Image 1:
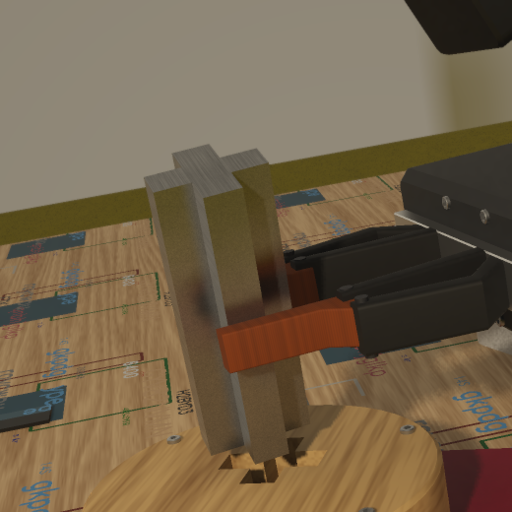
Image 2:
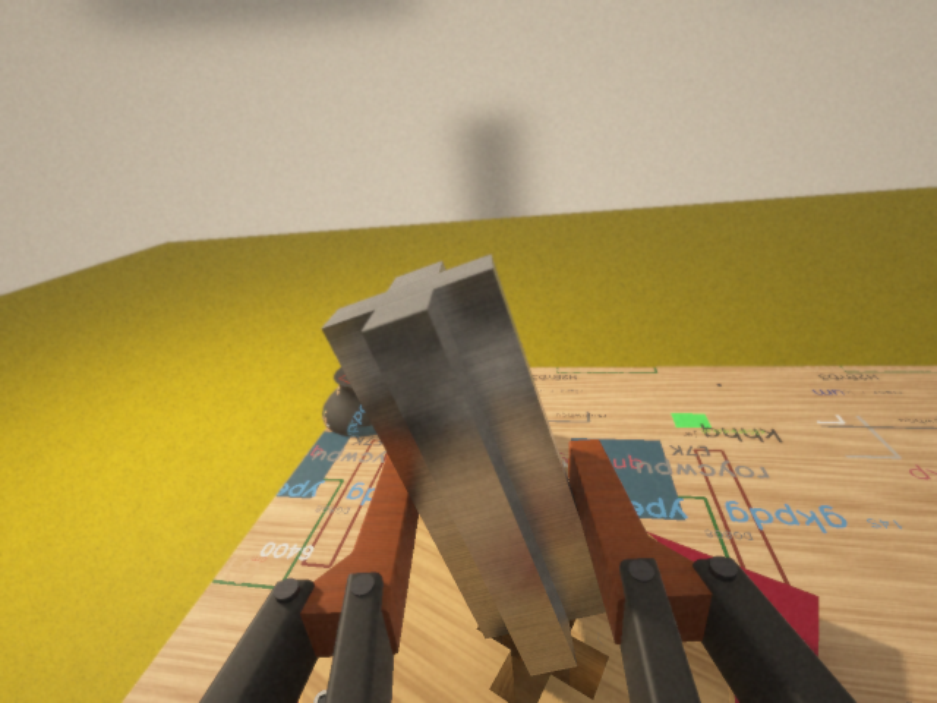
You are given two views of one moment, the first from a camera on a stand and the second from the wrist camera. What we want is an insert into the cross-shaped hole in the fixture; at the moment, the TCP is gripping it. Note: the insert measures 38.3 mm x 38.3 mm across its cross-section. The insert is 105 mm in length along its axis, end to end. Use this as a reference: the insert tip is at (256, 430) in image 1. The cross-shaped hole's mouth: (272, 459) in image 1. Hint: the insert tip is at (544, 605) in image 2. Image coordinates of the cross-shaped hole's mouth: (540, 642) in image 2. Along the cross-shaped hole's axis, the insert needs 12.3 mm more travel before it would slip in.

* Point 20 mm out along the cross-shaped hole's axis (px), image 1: (263, 410)
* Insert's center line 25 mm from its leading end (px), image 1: (245, 374)
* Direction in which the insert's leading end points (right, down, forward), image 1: [0.10, 0.82, 0.57]
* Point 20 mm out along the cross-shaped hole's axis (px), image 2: (538, 600)
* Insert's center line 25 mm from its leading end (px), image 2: (519, 548)
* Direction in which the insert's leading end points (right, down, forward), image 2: [0.34, 0.86, 0.37]
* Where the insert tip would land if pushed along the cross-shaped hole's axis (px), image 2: (545, 630)
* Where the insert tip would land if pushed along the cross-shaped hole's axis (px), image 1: (261, 460)
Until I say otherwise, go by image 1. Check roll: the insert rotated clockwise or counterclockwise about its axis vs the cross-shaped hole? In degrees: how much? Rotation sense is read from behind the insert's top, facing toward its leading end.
33.6 deg counterclockwise
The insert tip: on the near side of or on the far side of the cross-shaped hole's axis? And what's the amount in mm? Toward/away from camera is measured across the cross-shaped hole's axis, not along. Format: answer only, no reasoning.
1.3 mm to the far side
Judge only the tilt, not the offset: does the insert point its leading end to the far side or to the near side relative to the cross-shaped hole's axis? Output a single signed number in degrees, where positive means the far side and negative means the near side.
14.5
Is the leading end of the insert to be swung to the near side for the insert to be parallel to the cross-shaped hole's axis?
Yes
